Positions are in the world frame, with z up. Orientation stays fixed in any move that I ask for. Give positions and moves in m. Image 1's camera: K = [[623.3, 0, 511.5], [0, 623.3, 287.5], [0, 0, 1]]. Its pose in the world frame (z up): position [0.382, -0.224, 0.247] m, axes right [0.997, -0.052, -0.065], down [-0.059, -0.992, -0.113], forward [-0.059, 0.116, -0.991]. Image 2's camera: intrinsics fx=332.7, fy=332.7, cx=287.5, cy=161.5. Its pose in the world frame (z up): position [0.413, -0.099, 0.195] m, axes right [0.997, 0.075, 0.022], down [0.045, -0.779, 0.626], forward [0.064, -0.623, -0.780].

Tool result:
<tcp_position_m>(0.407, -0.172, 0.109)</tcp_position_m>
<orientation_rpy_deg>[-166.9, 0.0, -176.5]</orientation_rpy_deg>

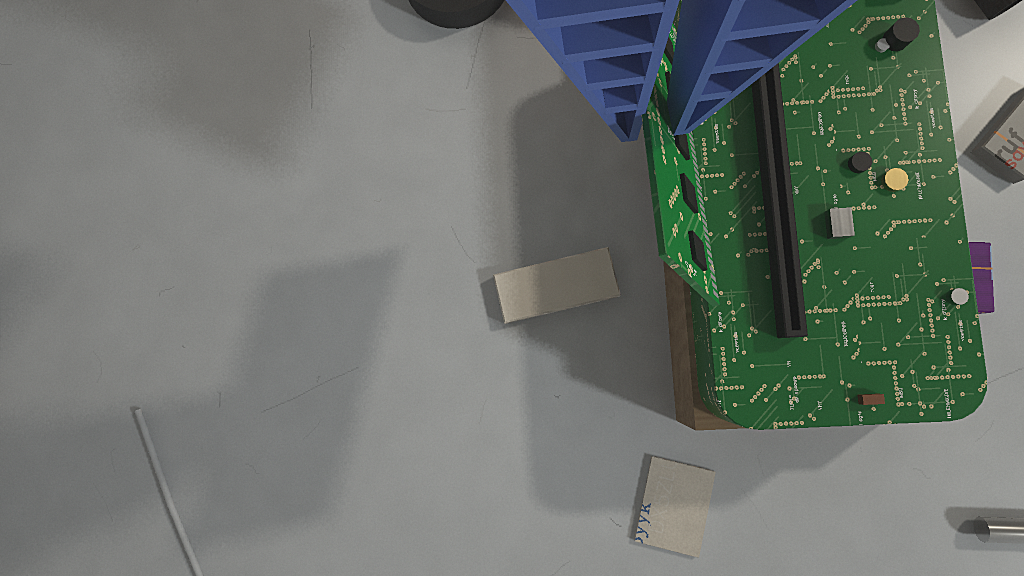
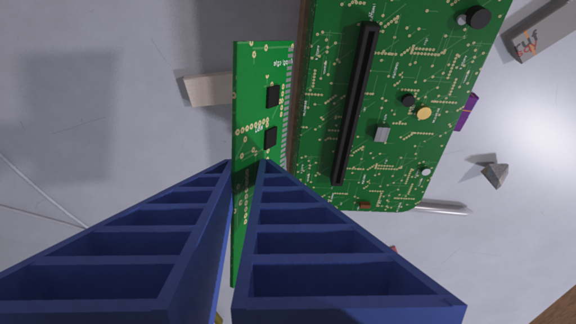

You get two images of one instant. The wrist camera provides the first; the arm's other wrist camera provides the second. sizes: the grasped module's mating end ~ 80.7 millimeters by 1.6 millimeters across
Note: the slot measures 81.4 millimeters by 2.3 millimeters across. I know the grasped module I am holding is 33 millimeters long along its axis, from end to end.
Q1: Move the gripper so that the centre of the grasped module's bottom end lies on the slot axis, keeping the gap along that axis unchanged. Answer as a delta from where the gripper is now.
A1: (0.033, -0.003, 0.000)
